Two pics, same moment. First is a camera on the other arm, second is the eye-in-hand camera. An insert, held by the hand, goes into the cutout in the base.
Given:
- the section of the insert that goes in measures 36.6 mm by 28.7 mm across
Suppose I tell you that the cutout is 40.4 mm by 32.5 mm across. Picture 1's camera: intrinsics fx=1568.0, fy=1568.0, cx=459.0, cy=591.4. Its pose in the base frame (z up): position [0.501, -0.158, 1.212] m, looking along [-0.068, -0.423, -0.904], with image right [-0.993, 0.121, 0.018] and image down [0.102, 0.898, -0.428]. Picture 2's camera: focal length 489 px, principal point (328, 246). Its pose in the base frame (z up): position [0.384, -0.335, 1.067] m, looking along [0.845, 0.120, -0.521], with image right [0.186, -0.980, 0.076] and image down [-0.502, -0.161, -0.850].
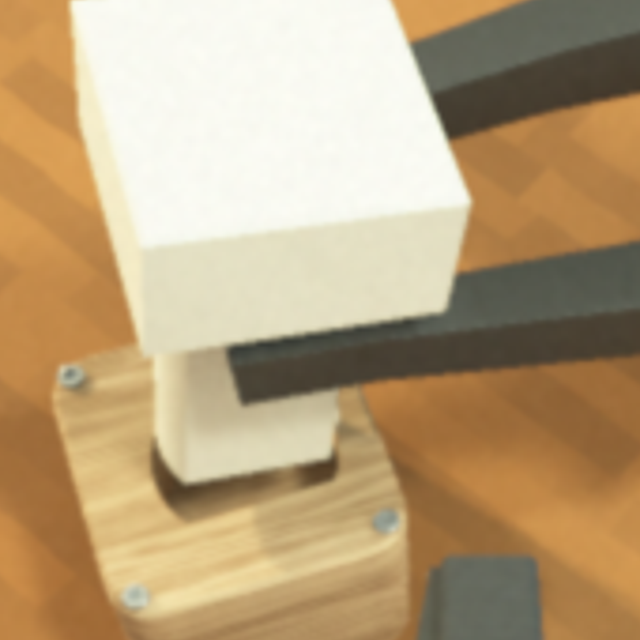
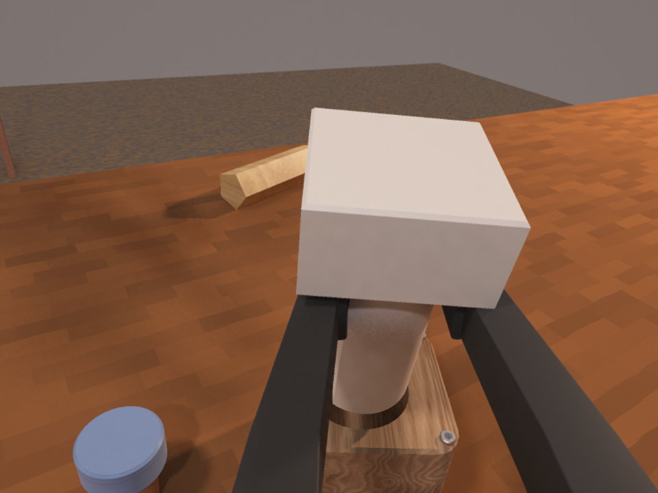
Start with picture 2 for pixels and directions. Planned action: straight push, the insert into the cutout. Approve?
Not yet. Swing the insert's upper end 2° left and 8° away from the camera, pivoting on its leading end. Turn it 2° counterclockwise, as seen from its upper end. Then push it straight in.
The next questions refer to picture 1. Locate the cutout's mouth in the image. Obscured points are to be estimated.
(245, 454)
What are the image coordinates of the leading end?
(245, 428)
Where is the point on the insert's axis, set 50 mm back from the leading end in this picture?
(256, 272)
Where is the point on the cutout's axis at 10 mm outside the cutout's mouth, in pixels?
(240, 430)
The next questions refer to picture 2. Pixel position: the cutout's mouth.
(357, 386)
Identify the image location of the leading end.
(360, 370)
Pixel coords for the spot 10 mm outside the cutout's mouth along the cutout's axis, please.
(360, 367)
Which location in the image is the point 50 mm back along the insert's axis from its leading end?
(380, 275)
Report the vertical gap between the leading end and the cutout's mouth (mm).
9.9 mm
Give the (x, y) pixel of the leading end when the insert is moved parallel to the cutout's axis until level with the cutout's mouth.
(357, 388)
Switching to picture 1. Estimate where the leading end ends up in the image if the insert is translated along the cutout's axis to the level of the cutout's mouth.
(250, 453)
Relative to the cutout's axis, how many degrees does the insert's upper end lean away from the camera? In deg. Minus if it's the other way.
+1
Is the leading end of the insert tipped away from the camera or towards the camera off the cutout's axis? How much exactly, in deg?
towards, 1°
